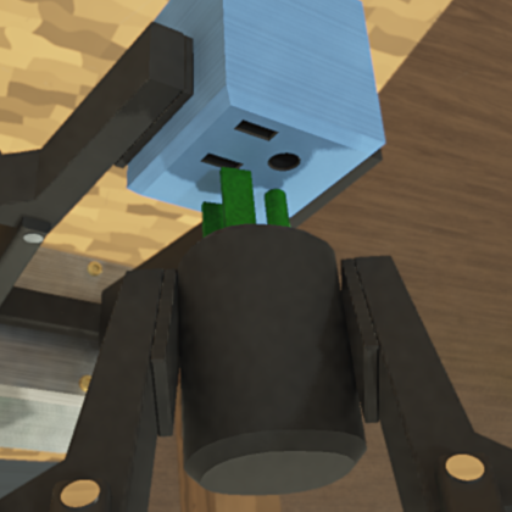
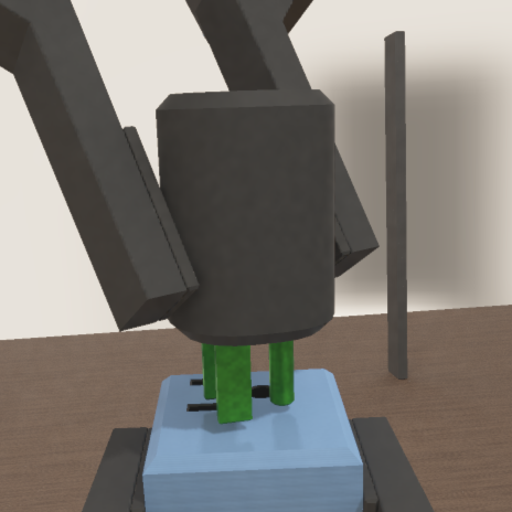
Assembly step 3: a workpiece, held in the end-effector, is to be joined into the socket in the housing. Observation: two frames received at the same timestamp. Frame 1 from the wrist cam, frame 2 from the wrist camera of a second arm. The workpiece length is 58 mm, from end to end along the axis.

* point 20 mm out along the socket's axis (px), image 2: (229, 300)
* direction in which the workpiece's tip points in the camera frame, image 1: [-0.10, -0.80, 0.60]
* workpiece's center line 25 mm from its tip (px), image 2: (249, 279)
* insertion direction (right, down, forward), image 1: [-0.06, -0.82, 0.56]
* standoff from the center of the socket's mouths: 1.7 mm
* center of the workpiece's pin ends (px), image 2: (253, 406)
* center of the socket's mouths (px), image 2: (233, 392)
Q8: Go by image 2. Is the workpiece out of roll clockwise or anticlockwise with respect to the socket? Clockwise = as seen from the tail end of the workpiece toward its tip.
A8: anticlockwise
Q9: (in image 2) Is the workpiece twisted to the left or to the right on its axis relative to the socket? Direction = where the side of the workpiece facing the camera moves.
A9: right
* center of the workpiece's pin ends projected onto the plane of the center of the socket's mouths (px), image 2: (253, 413)
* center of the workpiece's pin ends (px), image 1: (248, 190)
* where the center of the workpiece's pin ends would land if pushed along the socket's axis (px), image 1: (248, 183)
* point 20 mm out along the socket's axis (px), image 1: (265, 242)
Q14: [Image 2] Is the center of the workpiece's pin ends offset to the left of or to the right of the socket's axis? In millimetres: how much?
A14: 3.8 mm right
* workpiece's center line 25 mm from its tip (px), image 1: (259, 297)
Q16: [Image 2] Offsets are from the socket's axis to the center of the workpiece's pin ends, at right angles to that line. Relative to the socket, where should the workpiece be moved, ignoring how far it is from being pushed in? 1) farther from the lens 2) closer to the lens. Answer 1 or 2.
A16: 1
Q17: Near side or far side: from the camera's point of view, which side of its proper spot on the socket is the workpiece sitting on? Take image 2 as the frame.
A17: Near side
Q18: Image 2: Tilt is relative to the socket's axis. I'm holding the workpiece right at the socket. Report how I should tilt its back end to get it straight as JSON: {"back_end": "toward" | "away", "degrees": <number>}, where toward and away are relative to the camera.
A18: {"back_end": "toward", "degrees": 3}
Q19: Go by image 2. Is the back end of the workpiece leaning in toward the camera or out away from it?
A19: away
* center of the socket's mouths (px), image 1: (260, 154)
